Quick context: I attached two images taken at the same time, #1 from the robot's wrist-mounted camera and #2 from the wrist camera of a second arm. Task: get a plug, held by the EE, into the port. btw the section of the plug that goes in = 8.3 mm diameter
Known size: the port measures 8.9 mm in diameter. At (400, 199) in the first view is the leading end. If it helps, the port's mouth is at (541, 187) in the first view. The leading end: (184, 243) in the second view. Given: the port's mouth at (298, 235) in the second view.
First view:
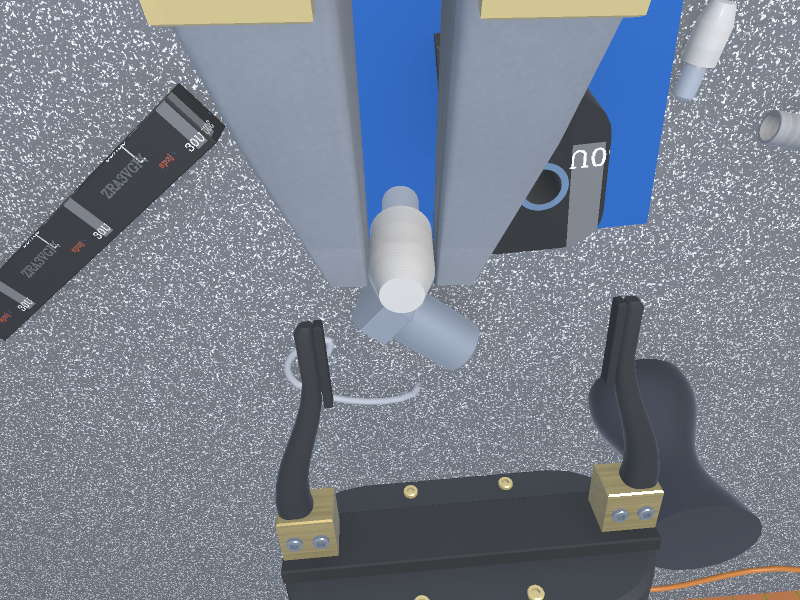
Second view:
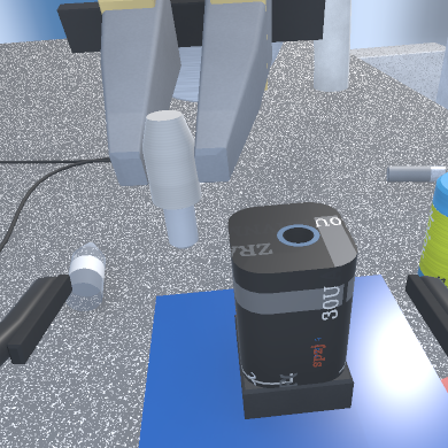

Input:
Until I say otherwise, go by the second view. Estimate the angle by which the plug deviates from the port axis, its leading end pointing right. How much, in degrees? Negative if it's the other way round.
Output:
0

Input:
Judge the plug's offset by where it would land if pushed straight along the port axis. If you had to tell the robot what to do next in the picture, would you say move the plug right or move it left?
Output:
I'd say move it right.

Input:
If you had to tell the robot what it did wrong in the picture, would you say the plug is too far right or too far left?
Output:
I'd say it's too far left.
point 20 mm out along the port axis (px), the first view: (561, 235)
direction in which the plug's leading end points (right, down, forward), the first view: [-0.01, -0.63, 0.78]
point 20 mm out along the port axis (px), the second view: (299, 168)
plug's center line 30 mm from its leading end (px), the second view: (167, 138)
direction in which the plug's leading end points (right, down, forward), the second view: [0.05, 0.80, 0.59]
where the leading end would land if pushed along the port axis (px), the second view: (184, 243)
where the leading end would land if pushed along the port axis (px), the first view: (400, 199)

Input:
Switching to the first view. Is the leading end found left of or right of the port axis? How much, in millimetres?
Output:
left, 31.9 mm
